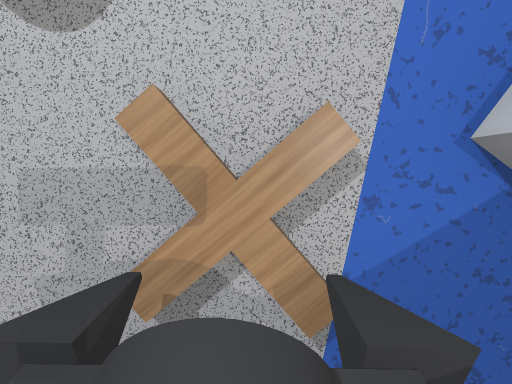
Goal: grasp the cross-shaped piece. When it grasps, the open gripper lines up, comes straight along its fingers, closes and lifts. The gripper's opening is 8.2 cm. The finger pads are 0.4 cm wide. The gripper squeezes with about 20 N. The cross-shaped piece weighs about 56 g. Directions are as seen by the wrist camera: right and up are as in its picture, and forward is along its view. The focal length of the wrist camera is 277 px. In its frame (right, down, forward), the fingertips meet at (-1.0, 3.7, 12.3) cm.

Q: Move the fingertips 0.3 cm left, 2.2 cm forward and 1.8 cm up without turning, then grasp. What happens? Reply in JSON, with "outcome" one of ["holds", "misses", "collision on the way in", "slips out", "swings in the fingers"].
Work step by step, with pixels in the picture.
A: Open fingertips: (151, 227) and (309, 229)
Their height above the table: 0.8 cm
Way in: clear.
The fingers overlap it by 0.7 cm from their tips.
They meet a corner or a slope.
That's too steep for friction to hold.
Answer: {"outcome": "slips out"}
